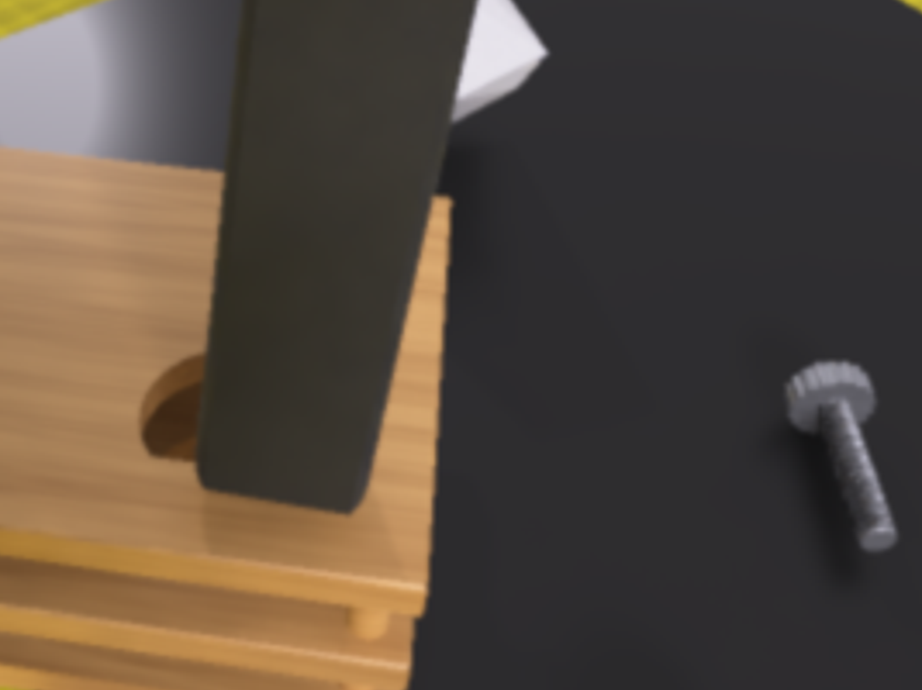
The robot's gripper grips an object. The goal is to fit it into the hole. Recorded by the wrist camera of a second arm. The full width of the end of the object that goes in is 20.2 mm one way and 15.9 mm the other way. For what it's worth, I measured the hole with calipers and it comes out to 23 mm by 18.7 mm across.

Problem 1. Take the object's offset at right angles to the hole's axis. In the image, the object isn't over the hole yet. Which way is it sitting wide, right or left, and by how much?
Right, 6 mm
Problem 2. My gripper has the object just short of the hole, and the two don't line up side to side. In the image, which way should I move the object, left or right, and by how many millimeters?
Left, 6 mm
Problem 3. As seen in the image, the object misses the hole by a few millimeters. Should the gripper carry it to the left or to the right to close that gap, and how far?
To the left, 6 mm
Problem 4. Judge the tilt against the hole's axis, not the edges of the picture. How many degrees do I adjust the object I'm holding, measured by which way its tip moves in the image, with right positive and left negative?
3°
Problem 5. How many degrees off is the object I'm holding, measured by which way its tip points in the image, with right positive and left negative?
-3°
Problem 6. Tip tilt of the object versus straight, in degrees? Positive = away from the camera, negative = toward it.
-2°
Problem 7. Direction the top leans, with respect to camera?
Away from the camera.
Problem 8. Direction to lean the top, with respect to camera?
Toward the camera.
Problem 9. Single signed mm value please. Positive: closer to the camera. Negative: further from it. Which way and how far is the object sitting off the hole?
8
